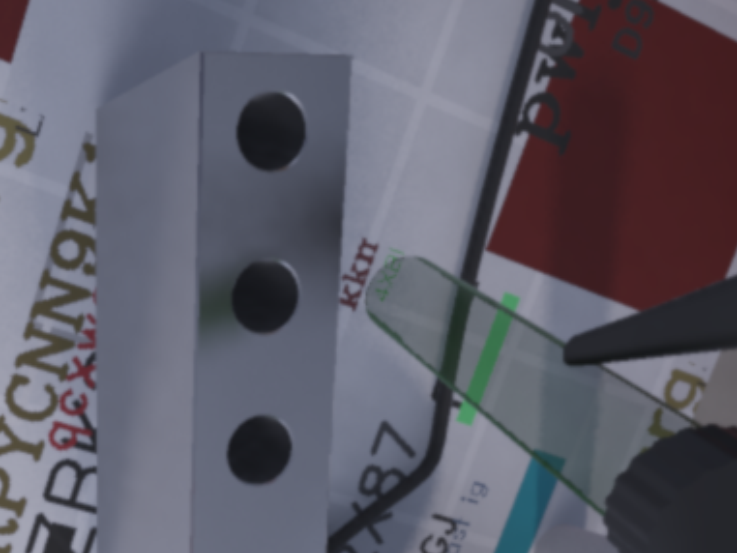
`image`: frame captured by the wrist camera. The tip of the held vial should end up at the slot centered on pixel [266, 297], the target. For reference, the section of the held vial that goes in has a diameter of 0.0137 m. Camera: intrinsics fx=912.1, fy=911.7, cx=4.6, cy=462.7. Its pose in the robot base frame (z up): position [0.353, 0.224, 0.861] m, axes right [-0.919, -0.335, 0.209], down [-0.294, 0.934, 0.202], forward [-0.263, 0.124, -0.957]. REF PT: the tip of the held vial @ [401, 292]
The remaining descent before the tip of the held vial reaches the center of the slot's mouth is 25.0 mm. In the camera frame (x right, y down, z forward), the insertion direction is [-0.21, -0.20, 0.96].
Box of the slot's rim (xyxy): [233, 260, 299, 333]
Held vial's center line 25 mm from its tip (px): [468, 341]
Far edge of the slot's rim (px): [299, 298]
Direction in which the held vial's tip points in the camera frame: [-0.02, -0.46, 0.89]
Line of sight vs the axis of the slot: 28 deg
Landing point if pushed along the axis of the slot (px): [324, 290]

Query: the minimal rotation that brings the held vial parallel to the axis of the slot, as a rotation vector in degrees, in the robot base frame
[18, -5, 0]

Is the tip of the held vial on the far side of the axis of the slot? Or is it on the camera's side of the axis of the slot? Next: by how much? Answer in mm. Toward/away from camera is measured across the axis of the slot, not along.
12.7 mm to the far side

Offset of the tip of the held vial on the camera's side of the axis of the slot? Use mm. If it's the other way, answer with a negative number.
-12.7

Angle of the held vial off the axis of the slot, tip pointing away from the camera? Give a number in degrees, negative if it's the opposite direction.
+10

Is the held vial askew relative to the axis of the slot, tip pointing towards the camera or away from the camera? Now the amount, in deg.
10 deg away

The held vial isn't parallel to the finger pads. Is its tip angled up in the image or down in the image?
Up

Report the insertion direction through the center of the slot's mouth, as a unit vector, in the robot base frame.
[0.00, 0.00, -1.00]

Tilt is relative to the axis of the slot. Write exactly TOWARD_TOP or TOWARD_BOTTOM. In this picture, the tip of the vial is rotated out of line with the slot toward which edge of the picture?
TOWARD_TOP

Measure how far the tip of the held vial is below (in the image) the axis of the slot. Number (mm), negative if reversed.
-1.9

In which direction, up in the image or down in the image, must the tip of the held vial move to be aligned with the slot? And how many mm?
1.9 mm down

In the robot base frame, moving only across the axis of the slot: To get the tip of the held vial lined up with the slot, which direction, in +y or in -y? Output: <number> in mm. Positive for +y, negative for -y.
+5.6

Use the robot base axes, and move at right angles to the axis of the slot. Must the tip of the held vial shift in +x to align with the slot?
Yes
